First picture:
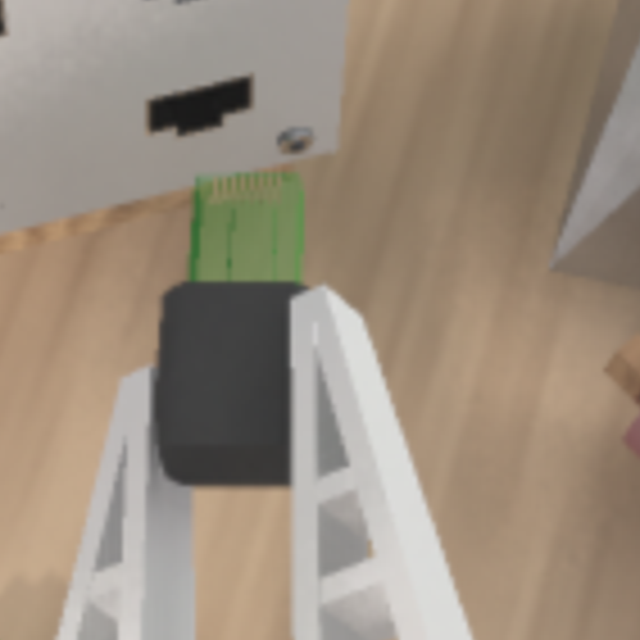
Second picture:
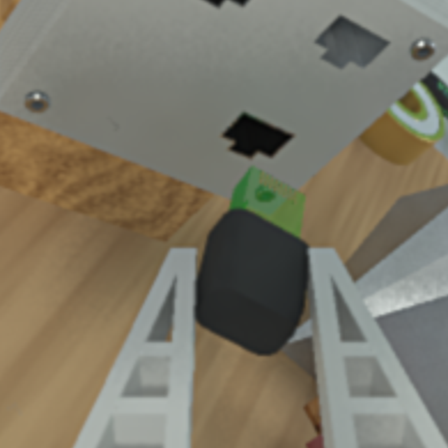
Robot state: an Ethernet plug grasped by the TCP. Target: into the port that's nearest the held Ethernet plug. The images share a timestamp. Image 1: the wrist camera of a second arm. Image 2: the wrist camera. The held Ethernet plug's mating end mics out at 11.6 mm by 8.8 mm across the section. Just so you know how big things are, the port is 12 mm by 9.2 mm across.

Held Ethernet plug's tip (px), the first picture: [250, 188]
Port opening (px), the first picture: [199, 104]
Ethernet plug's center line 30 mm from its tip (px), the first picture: [236, 430]
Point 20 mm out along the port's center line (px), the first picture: [250, 253]
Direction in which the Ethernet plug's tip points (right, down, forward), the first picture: [0.09, -0.84, 0.53]
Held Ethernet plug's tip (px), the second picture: [269, 191]
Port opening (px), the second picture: [257, 135]
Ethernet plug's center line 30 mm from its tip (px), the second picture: [248, 304]
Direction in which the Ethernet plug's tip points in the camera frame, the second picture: [0.15, -0.64, 0.75]
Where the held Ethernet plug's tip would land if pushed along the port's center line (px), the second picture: [261, 148]
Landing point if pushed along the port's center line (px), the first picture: [223, 109]

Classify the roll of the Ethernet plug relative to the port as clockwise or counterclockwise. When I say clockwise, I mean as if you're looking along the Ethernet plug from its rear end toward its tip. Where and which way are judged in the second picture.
Counterclockwise

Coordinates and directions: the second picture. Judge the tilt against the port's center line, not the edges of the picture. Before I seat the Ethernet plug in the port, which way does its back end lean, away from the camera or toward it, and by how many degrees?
Toward the camera, by 15 degrees.

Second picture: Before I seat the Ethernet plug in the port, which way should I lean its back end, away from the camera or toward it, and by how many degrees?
Away from the camera, by 15 degrees.

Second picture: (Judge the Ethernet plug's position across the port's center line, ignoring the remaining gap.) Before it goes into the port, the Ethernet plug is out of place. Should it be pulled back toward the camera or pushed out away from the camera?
Pulled back

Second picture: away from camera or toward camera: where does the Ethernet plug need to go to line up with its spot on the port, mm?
toward camera, 3.6 mm

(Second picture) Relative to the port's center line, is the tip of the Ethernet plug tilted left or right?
Right

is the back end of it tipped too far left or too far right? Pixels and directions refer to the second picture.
left

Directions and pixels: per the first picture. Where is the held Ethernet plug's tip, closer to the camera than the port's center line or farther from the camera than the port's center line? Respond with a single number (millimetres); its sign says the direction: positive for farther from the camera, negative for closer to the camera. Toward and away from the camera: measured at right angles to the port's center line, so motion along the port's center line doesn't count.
2.8

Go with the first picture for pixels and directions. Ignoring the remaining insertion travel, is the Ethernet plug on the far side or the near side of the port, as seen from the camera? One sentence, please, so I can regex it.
It is on the far side.
